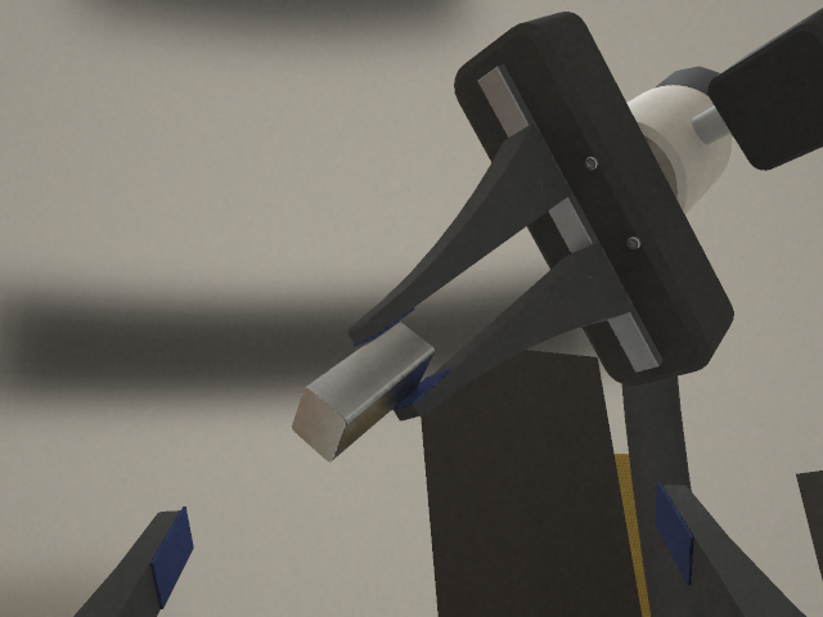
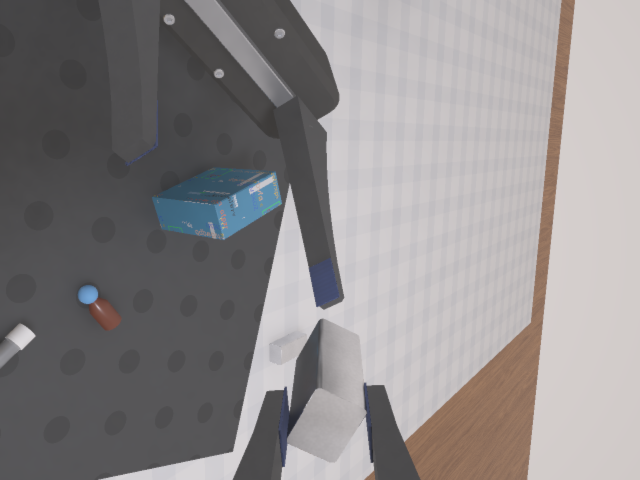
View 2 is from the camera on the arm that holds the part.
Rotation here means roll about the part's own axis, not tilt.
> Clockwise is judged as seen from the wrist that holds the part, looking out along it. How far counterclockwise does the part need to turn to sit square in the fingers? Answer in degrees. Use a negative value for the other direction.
31

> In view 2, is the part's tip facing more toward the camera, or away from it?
Away

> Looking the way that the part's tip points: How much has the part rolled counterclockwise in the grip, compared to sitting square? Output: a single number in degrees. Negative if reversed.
-31
